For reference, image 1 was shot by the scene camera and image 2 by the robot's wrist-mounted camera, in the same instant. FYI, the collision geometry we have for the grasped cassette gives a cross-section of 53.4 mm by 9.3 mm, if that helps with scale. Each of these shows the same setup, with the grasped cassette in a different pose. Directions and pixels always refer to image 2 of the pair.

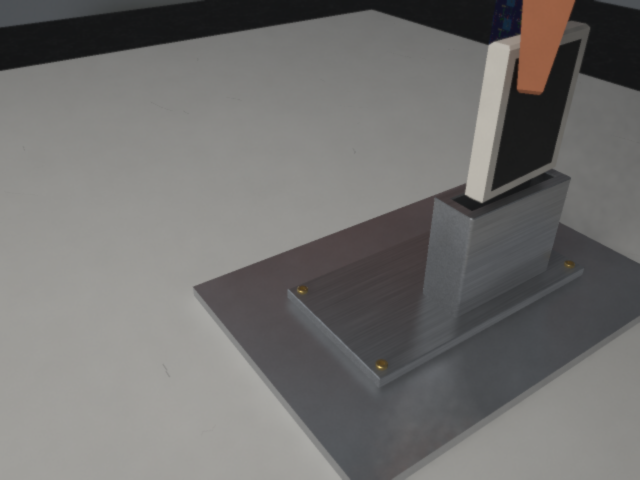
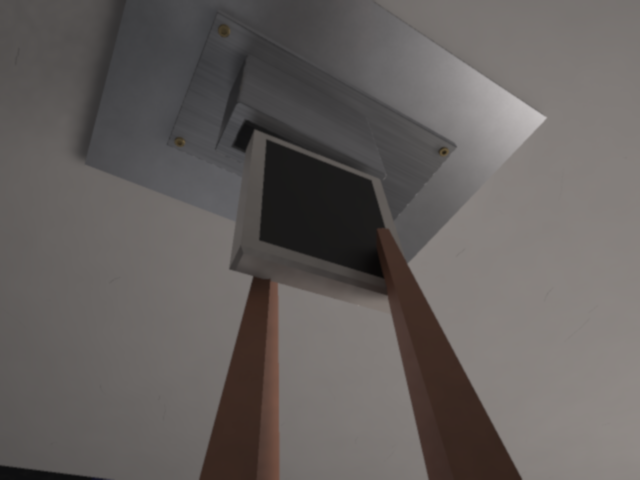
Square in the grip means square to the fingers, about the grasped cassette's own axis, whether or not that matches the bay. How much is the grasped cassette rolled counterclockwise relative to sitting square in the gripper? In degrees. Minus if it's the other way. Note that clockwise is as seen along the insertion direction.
-31

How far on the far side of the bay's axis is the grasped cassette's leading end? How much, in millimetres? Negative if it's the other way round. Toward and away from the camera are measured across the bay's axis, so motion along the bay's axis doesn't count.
-2.5

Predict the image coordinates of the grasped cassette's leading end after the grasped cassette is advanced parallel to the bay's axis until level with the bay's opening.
(314, 157)

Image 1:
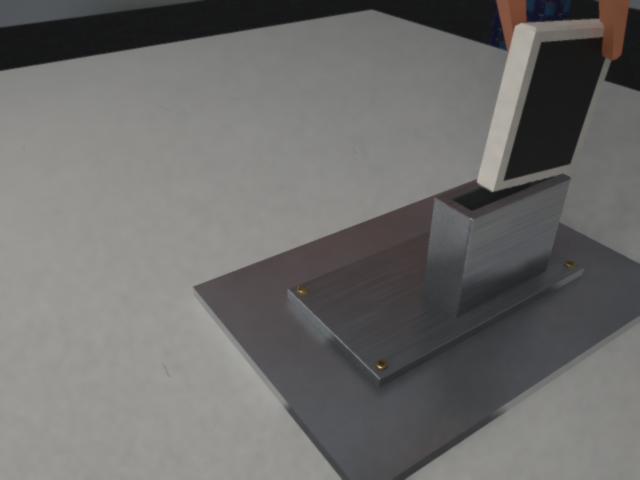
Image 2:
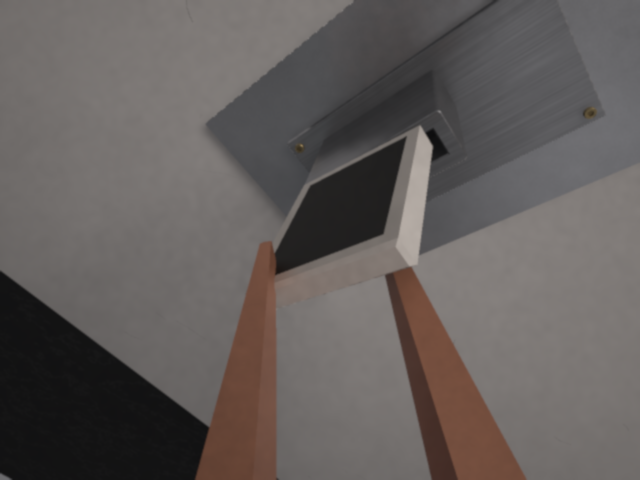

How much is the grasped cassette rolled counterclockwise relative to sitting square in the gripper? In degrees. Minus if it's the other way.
+31

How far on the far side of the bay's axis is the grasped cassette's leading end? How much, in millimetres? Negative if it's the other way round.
-8.7

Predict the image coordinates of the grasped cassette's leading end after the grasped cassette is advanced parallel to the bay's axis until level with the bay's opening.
(366, 155)

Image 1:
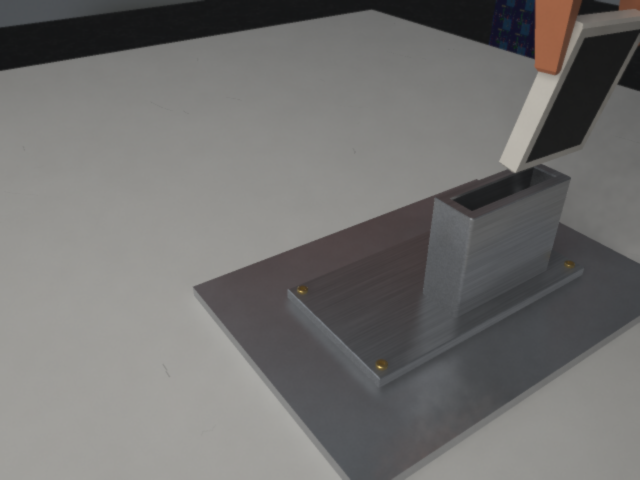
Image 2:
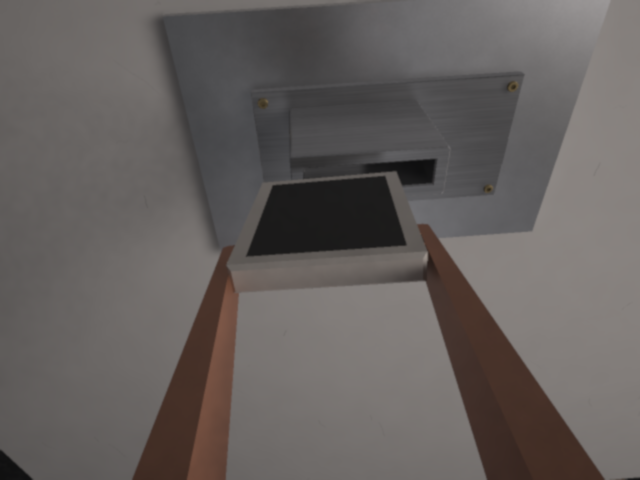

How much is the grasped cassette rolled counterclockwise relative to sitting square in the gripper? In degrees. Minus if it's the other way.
0

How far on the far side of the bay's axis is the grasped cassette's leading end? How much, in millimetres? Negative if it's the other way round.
-6.7

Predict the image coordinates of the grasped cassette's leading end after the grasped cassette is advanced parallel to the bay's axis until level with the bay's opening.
(327, 173)

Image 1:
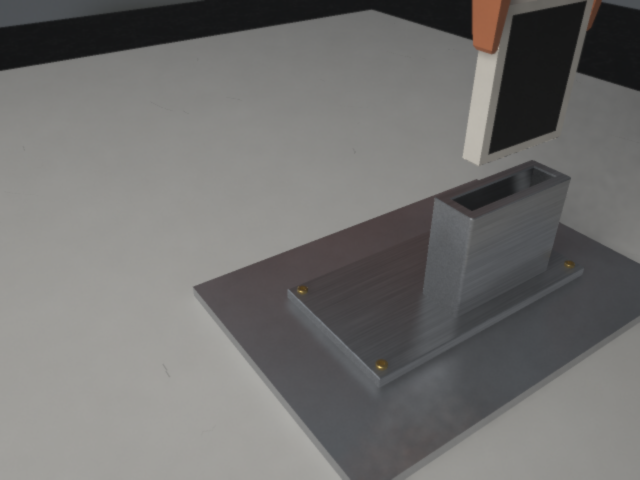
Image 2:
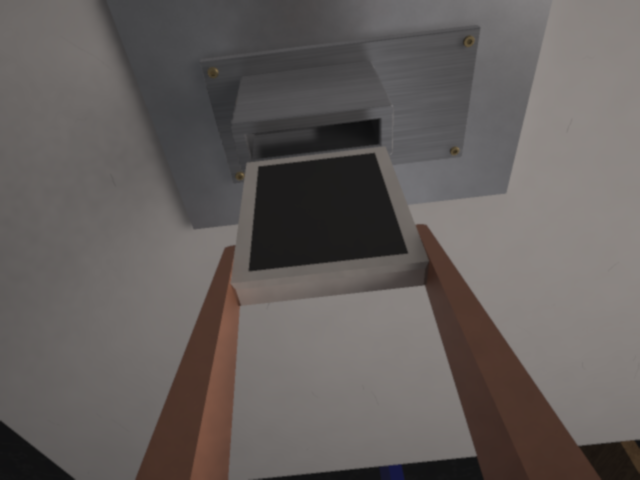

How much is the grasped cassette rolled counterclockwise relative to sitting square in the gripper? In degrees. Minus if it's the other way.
0

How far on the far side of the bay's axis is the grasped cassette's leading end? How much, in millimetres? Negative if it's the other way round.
0.0

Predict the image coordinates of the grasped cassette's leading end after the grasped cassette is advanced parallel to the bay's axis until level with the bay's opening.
(314, 140)

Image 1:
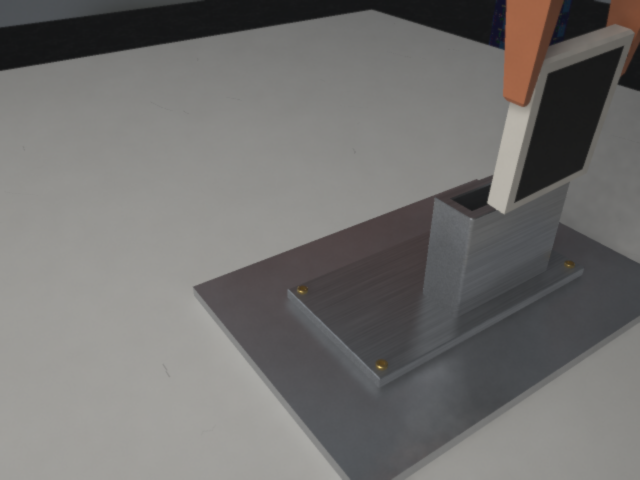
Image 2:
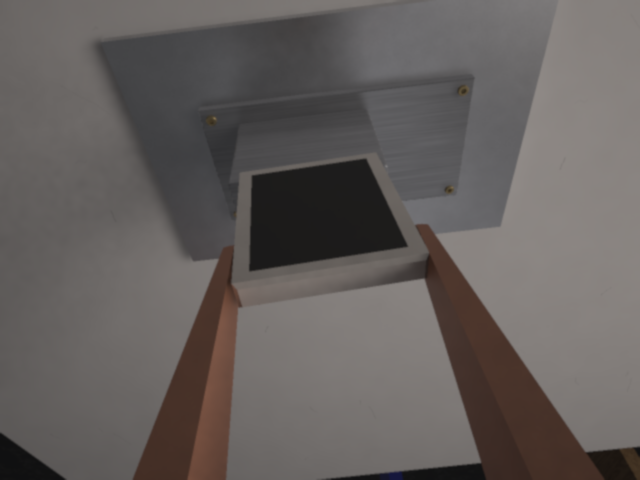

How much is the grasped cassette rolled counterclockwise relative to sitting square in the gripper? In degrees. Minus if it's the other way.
0

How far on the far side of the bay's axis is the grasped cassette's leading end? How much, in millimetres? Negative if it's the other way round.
-17.6

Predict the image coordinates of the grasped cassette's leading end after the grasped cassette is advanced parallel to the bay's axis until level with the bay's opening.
(308, 162)

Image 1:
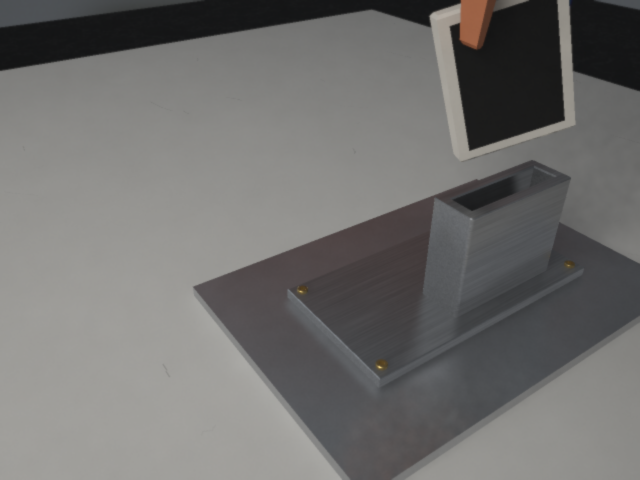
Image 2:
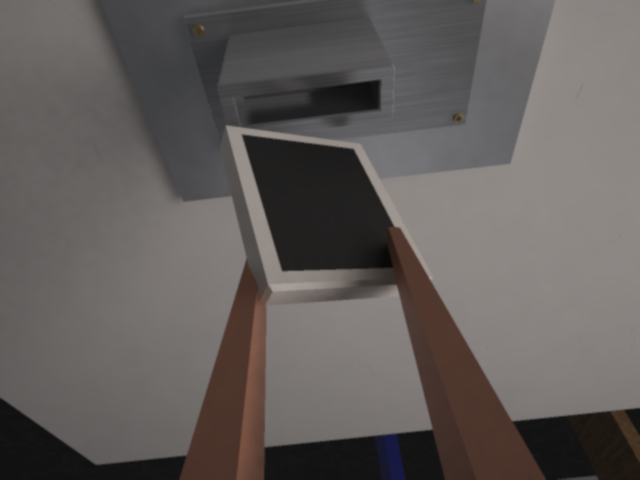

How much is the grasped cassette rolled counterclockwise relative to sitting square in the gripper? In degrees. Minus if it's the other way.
-27

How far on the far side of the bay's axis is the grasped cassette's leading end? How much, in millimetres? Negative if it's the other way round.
+5.5

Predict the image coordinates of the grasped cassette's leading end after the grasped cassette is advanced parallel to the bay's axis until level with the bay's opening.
(292, 118)
